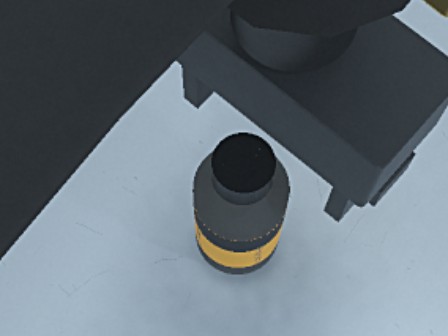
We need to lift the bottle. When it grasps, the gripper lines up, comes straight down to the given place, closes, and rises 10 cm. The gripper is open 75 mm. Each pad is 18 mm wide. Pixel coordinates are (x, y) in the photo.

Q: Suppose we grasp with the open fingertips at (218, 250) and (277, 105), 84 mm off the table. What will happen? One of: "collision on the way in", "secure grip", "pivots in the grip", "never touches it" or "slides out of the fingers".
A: secure grip
